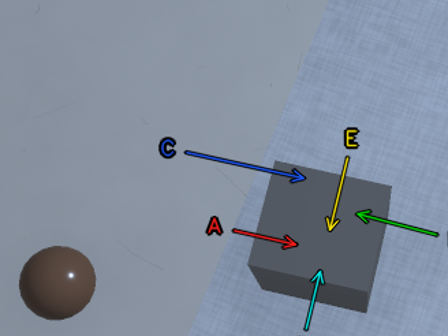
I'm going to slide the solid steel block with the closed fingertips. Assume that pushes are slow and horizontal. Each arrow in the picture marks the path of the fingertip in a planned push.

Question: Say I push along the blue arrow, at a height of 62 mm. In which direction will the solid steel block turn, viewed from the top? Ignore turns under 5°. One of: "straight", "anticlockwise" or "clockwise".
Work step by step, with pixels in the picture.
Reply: The push goes from (186, 152) to (303, 178).
In the picture, it goes mostly right.
The center of mass is at (323, 240). Projected to the push's height, it's at (321, 229).
The push's line passes above the center of mass.
Pushing right, above the center of mass, turns it clockwise.
Answer: clockwise
